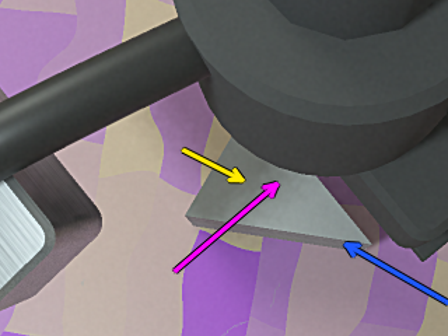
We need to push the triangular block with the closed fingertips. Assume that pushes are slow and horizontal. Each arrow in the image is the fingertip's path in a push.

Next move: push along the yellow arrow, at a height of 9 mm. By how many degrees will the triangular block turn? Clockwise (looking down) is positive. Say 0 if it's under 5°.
0
